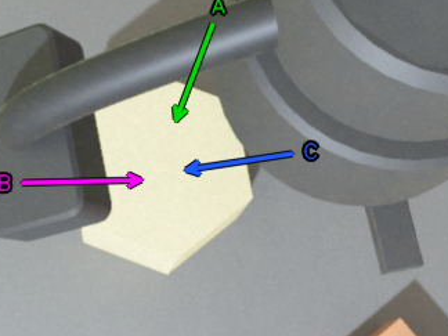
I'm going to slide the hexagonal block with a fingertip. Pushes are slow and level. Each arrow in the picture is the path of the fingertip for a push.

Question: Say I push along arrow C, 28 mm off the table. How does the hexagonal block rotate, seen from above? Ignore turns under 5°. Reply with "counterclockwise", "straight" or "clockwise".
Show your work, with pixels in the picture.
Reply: The push goes from [291, 153] to [187, 169].
In the picture, it goes mostly left.
The center of mass is at [156, 175].
The push's line passes through the center of mass.
Pushing left, through the center of mass, slides it with almost no turn.
Answer: straight
